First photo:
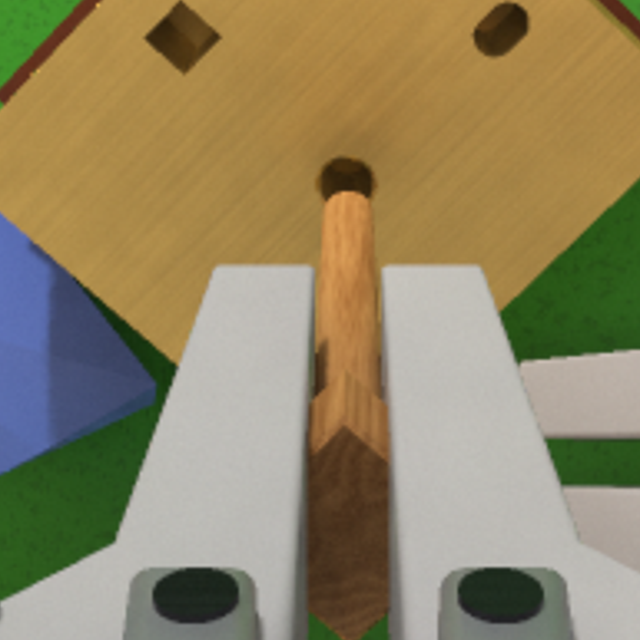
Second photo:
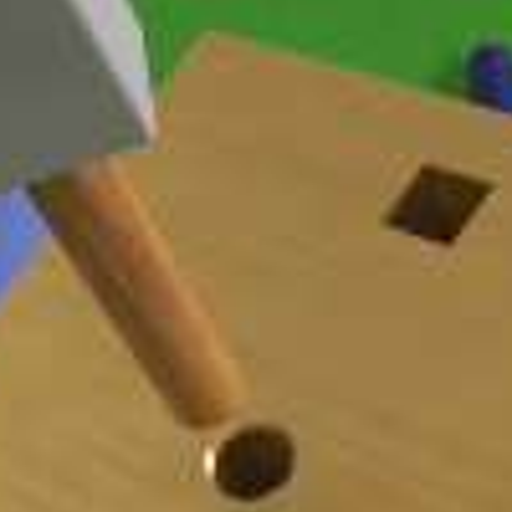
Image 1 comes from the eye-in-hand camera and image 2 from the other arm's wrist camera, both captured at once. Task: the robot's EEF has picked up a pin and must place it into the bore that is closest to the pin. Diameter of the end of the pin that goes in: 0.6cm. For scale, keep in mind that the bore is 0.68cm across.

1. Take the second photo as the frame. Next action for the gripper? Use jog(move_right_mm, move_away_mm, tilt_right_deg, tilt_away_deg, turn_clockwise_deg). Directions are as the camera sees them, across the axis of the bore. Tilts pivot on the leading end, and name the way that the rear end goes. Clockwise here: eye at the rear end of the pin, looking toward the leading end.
jog(0.3, 0.3, 0, 0, 0)
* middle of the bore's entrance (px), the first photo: x=346, y=185
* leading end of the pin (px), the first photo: x=348, y=215
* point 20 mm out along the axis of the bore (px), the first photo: x=344, y=238
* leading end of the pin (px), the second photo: x=206, y=396
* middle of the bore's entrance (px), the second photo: x=250, y=460
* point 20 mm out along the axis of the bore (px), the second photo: x=170, y=331
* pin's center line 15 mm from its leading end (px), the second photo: x=141, y=291
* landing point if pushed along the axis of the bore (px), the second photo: x=248, y=464
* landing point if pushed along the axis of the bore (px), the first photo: x=348, y=187
